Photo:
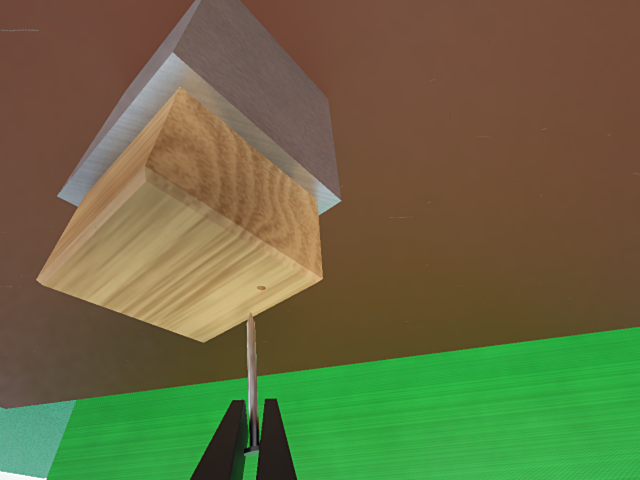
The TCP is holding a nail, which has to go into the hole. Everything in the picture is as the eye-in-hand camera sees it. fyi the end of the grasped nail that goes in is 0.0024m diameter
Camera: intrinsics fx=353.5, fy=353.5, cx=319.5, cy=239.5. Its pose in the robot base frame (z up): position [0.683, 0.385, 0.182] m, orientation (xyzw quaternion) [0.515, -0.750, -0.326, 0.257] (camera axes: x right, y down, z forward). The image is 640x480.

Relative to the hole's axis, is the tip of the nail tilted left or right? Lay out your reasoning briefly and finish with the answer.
Tip at (250, 312)
30 mm back along its center line: (253, 420)
If it were straight, that would be at (240, 422)
The difference has a component of 13.0 px right
At about 4.17 px/mm, that's 13.0 / 4.17 = 3.1 mm
Its rear end leans asin(3.1 / 30) = 6° that way, so its tip points left
Answer: left

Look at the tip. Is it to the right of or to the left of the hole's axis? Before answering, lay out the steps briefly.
Tip at (250, 312), hole at (261, 288)
Gap along the axis ≈ 8.6 mm
Pushed straight in, it lands at (252, 288)
Its miss has a component of 8.7 px left
Scale that way ≈ 3.21 px/mm
Offset = 8.7 / 3.21 = 2.7 mm
Answer: left

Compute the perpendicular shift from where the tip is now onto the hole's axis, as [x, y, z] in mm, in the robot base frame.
[-1.2, -2.5, 0.0]

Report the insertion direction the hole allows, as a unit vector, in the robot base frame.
[0.00, 0.00, -1.00]

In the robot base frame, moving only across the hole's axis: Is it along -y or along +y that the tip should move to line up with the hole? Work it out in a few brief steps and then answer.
Move right ≈ 2.7 mm, along [-0.50, -0.87, 0.00]
Move to the far side ≈ -0.2 mm, along [-0.87, 0.50, 0.00]
y: 2.7 × -0.87 + -0.2 × 0.5 = -2.4 mm
Answer: -y

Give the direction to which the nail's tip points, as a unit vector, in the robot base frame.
[0.04, 0.10, -0.99]
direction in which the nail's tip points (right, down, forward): [-0.16, -0.75, 0.65]
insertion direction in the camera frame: [-0.05, -0.75, 0.66]
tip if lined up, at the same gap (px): (259, 312)
